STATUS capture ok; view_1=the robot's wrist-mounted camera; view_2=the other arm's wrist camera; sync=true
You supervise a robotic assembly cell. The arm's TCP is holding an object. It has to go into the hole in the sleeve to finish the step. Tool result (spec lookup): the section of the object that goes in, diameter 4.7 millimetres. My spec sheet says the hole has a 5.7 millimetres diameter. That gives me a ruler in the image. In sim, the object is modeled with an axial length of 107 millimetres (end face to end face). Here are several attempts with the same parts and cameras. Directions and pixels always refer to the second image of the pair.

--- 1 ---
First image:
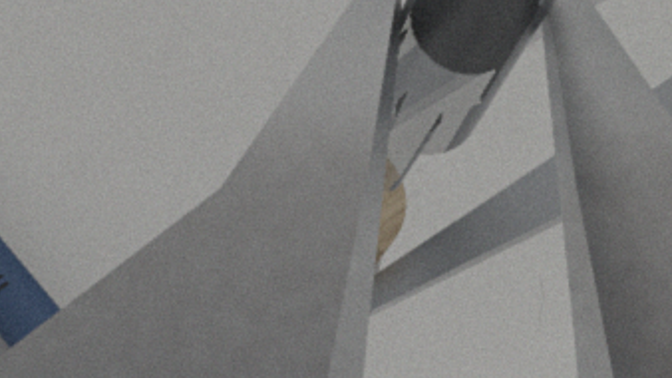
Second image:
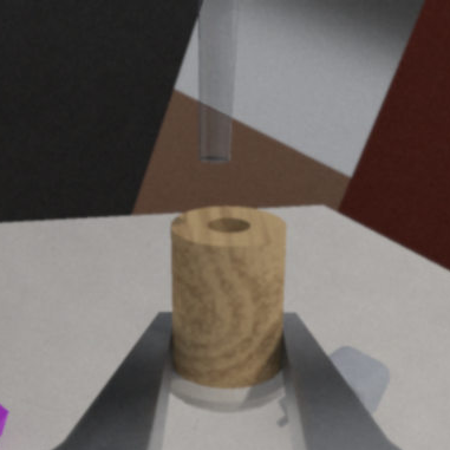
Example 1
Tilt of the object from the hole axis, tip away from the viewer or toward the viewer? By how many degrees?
2° toward
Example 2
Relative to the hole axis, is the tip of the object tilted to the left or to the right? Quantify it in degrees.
1° left
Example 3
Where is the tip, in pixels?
[214, 159]
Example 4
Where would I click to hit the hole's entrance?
[228, 225]
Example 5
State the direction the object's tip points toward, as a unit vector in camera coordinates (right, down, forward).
[-0.05, 0.91, 0.41]

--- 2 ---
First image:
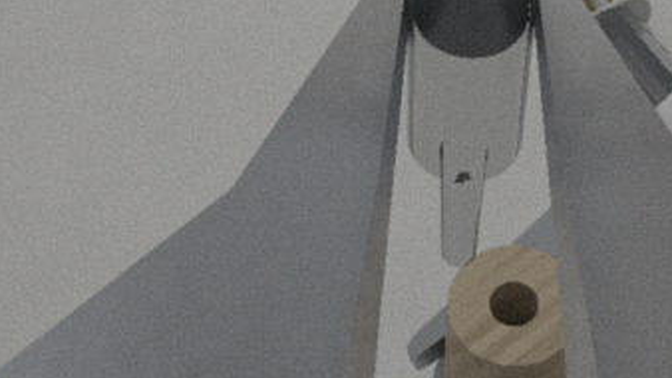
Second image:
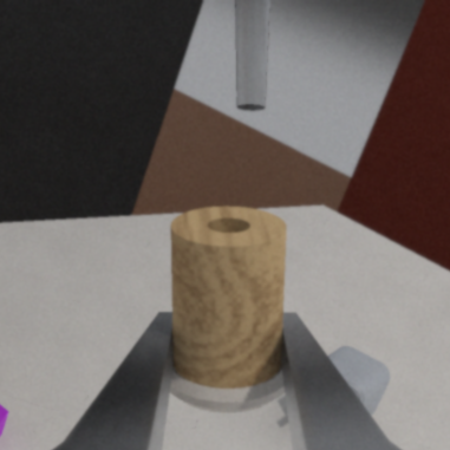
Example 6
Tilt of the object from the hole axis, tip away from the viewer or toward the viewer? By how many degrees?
0°
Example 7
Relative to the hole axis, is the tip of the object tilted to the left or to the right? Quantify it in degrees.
0°
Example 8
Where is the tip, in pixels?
[251, 107]
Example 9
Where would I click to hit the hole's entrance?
[228, 225]
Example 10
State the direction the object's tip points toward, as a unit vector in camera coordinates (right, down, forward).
[-0.02, 0.90, 0.44]

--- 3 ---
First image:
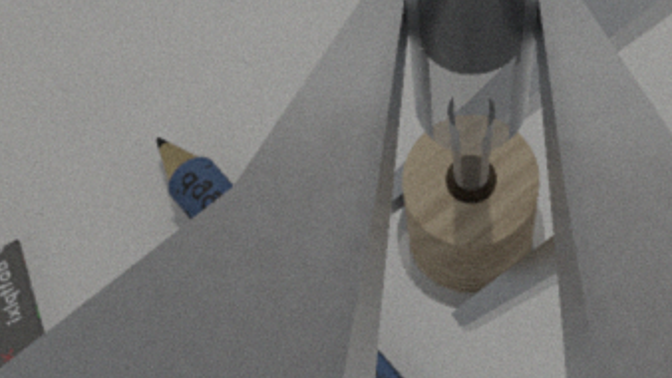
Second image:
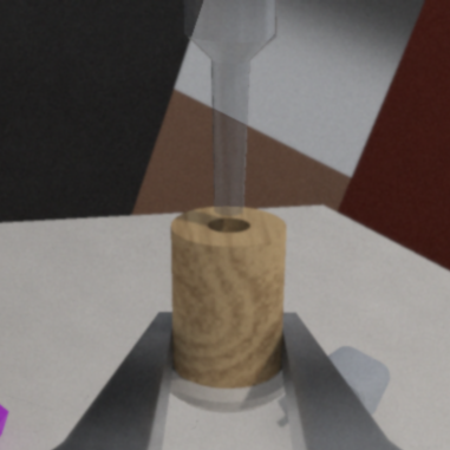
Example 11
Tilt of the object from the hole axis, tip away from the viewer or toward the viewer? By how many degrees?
0°
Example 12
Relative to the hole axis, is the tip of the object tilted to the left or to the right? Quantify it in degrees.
0°
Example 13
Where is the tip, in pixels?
[229, 211]
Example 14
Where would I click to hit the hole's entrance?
[228, 225]
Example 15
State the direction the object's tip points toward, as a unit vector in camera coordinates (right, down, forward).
[-0.03, 0.90, 0.44]

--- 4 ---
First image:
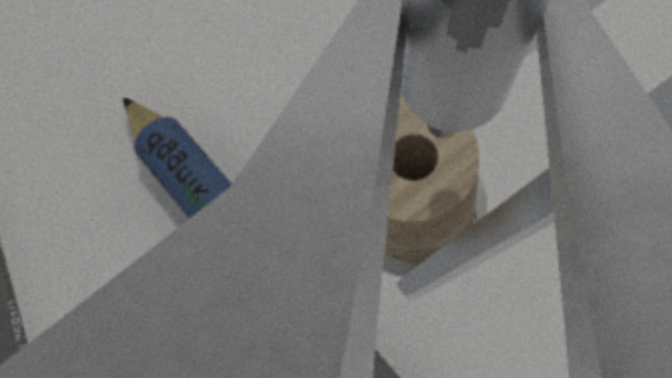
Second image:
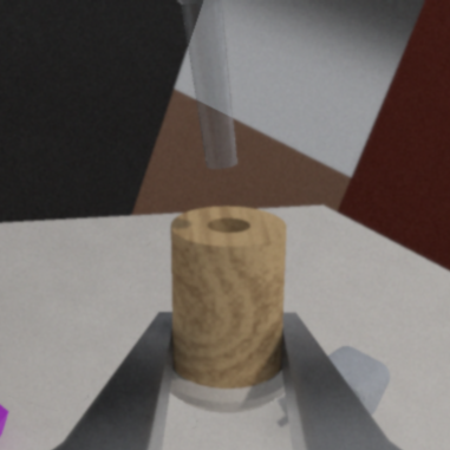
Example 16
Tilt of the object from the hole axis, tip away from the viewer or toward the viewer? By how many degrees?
1° toward
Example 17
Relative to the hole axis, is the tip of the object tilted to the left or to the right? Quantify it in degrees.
7° right
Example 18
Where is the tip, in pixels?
[221, 164]
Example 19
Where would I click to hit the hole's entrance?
[228, 225]
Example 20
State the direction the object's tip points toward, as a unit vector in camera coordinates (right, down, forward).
[0.10, 0.90, 0.42]

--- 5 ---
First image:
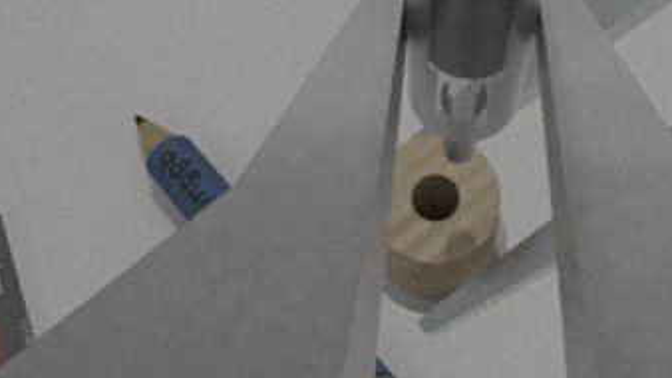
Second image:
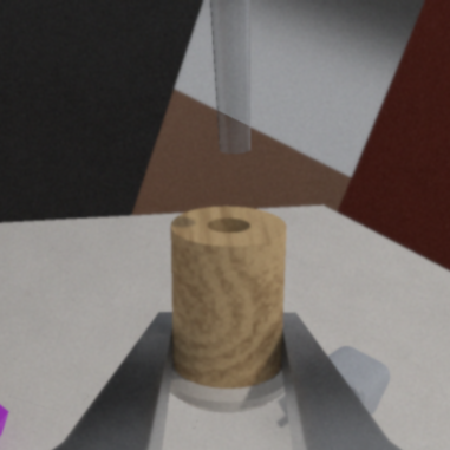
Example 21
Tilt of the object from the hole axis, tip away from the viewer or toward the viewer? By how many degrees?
1° toward
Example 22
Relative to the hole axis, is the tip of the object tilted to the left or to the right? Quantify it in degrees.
3° right
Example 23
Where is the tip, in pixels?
[234, 149]
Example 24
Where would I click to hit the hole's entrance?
[228, 225]
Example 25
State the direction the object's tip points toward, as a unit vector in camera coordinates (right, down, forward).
[0.02, 0.90, 0.43]
